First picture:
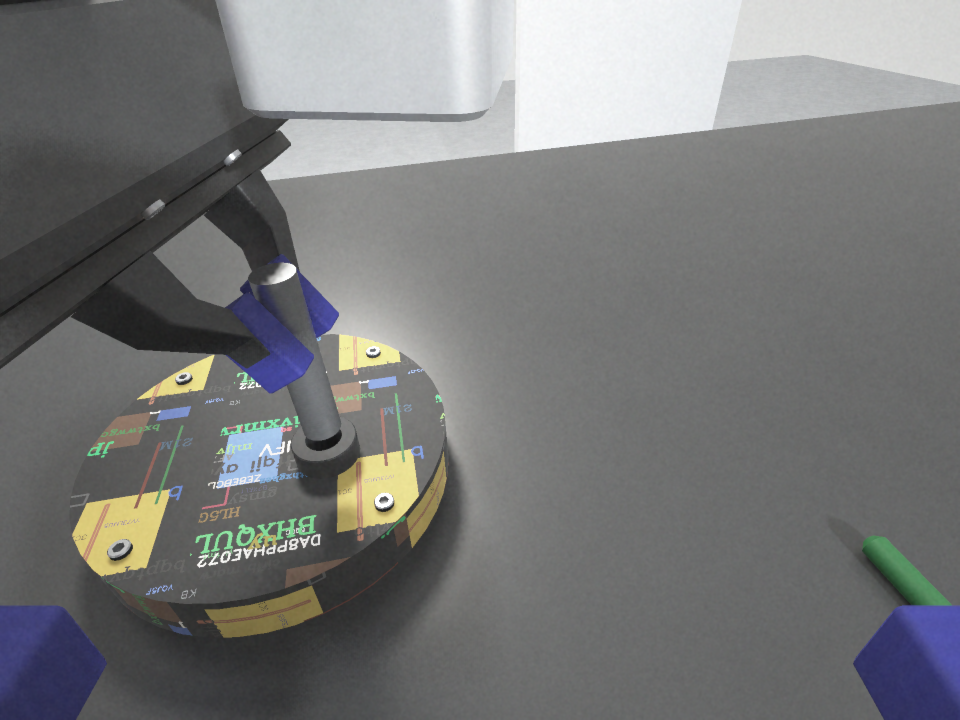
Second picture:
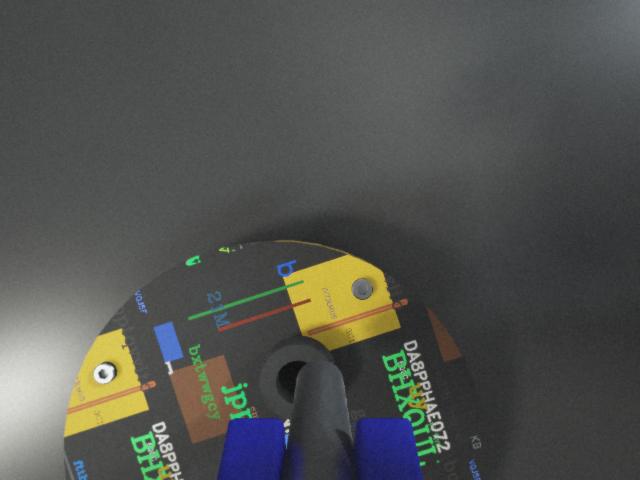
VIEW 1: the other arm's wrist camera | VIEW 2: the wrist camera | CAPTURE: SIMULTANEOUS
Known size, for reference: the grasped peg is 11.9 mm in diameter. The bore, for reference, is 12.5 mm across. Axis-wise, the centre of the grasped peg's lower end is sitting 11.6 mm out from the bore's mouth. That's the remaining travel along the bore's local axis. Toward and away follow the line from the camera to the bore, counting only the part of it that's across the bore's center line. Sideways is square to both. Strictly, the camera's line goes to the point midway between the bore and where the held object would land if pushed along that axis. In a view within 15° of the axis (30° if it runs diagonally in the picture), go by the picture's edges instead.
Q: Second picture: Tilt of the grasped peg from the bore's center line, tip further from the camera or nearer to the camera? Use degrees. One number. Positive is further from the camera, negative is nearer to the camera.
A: -1.5
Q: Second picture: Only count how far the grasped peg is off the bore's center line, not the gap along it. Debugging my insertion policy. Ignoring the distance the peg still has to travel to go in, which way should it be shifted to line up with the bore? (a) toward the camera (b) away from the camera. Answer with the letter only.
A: b
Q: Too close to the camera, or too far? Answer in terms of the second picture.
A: Too close.
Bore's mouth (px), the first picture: [323, 437]
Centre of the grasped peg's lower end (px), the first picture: [322, 427]
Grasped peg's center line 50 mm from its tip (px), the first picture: [278, 291]
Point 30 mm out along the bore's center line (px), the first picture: [303, 369]
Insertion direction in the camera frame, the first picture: [0.03, 0.79, 0.61]
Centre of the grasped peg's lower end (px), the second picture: [320, 383]
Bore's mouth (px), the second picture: [297, 382]
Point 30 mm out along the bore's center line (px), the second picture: [289, 439]
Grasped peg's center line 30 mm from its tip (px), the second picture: [320, 454]
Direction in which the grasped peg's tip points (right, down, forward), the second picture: [0.00, -0.04, 1.00]
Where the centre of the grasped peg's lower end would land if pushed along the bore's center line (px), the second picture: [320, 367]
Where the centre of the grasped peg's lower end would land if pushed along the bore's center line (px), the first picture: [329, 451]
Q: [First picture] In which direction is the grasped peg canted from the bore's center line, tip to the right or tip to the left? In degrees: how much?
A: Right, 1.3°
